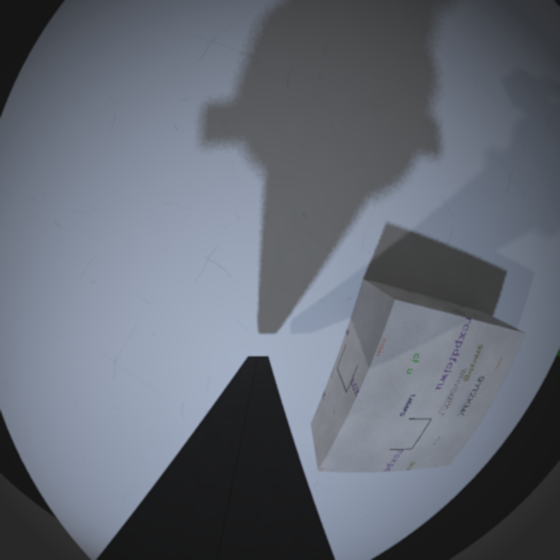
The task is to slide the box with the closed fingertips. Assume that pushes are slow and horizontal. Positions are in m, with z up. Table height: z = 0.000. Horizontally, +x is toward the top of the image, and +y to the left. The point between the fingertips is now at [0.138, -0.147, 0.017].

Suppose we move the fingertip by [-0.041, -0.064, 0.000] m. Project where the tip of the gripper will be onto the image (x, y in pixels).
[372, 416]

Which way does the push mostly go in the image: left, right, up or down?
right

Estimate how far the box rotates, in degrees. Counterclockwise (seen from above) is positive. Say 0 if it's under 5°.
23

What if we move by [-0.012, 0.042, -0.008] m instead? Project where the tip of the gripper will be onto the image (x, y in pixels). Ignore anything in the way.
[185, 370]

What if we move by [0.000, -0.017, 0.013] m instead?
[295, 376]

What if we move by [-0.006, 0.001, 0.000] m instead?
[257, 371]
